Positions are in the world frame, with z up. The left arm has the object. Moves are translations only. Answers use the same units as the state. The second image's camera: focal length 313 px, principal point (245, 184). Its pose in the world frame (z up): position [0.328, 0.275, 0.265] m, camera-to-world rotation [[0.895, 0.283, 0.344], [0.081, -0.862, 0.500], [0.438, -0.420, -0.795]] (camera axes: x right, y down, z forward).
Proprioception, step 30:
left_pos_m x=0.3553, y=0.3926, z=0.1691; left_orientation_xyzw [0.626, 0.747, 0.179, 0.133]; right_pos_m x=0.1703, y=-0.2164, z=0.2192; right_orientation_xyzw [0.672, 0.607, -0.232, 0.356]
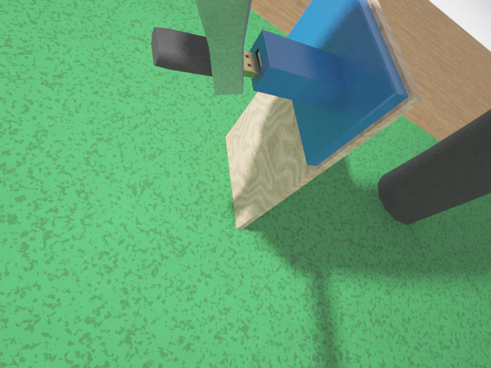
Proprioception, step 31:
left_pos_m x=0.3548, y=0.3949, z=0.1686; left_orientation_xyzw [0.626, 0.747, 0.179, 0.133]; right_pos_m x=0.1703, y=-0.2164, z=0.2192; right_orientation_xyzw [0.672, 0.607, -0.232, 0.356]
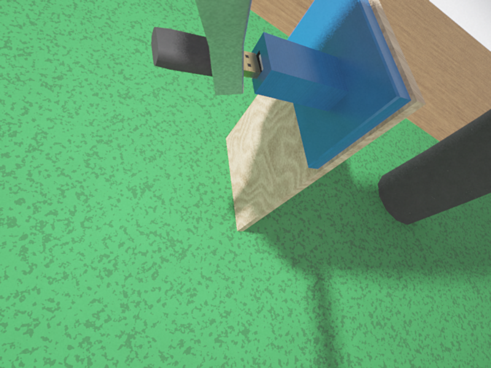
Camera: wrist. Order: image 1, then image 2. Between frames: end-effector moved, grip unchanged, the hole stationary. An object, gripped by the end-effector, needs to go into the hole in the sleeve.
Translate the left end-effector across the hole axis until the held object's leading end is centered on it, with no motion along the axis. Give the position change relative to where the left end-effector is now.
x=-0.0002, y=0.0007, z=0.0015
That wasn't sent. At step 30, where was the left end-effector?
x=0.3553, y=0.3926, z=0.1691
